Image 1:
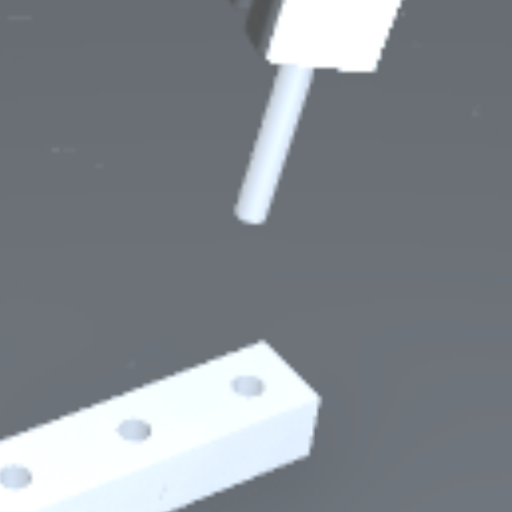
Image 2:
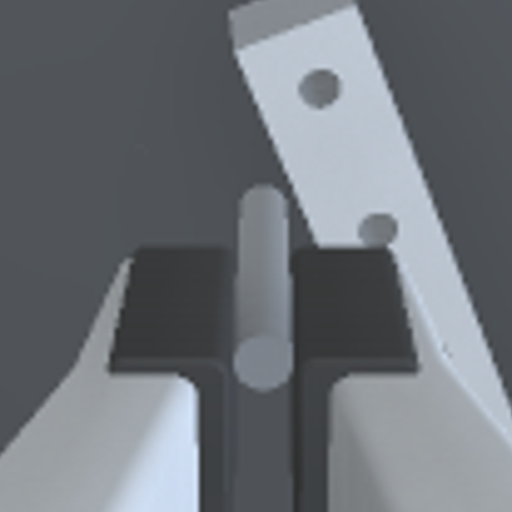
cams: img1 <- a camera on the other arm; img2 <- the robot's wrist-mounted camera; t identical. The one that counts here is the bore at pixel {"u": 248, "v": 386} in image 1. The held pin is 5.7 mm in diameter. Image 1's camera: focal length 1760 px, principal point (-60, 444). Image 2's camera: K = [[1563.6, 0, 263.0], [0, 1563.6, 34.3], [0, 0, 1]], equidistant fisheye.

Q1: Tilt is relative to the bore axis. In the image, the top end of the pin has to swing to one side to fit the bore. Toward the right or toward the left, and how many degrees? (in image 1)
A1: Toward the left, 8°
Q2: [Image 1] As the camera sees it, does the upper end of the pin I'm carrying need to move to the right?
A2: No
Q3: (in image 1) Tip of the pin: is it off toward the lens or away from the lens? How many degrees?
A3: Toward the lens, 7°
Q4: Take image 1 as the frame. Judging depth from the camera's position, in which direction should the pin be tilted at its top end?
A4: Toward the camera's position
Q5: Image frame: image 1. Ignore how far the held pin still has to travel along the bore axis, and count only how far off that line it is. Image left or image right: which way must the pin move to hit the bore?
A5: Image right
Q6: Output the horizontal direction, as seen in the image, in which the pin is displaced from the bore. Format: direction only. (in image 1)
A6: left
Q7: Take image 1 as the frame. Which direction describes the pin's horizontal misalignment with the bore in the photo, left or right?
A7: Left
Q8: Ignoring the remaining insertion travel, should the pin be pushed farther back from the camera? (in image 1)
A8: No.
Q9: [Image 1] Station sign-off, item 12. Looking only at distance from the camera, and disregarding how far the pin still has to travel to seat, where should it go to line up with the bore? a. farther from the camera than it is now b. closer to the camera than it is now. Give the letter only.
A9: b
